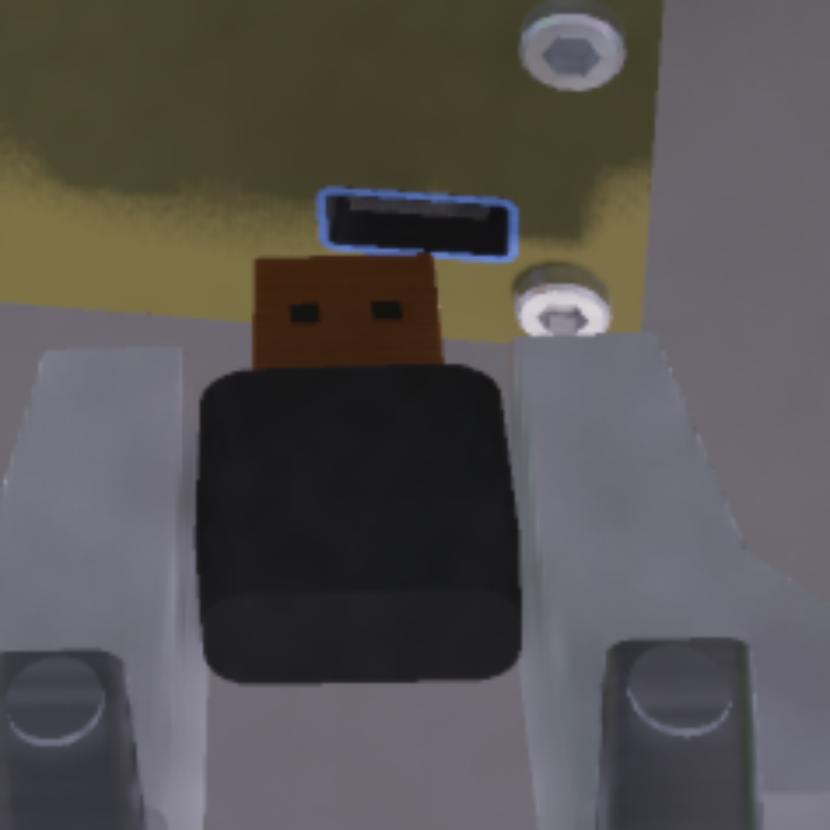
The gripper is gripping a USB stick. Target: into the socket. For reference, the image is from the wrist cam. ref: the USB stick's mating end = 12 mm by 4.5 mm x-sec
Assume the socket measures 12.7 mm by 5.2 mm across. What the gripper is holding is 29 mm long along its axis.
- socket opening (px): (417, 224)
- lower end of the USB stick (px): (344, 278)
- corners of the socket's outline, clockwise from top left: (324, 192), (509, 205), (509, 256), (328, 243)
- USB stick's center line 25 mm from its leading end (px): (358, 577)
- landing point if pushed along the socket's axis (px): (355, 205)
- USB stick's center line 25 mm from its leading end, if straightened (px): (295, 608)
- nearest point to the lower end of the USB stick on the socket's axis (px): (408, 299)
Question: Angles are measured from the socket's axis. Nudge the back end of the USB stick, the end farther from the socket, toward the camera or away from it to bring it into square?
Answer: Away from it
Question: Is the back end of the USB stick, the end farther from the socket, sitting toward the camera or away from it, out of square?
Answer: Toward the camera
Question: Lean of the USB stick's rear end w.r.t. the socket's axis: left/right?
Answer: right
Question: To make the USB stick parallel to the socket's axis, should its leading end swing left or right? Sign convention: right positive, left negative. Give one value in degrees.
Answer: 7.7
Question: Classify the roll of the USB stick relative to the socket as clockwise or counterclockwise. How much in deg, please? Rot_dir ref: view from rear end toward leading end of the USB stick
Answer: 0.0°
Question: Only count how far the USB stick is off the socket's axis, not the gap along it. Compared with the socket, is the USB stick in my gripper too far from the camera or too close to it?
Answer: It's too close to the camera.
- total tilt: 11.0°
